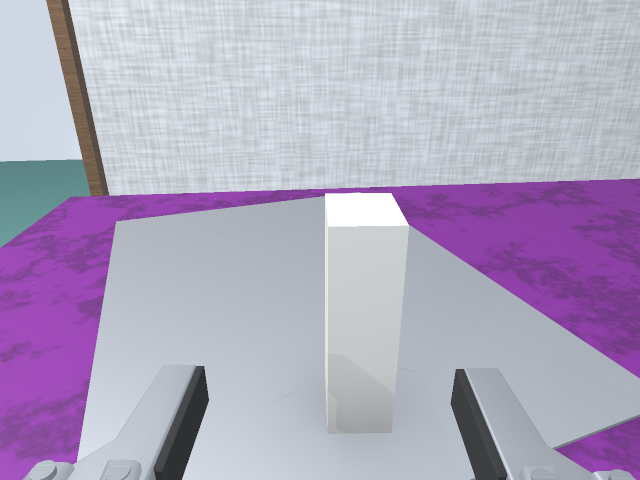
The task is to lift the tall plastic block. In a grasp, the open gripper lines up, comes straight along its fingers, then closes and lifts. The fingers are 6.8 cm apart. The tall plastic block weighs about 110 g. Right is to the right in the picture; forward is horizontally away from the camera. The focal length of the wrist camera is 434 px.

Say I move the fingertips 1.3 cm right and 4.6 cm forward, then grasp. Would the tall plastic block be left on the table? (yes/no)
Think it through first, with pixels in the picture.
Open fingertips: (271, 297) and (453, 299)
Their height above the table: 7.7 cm
Way in: clear.
Between the pads: nothing. They close 0.7 cm short of it.
Answer: yes
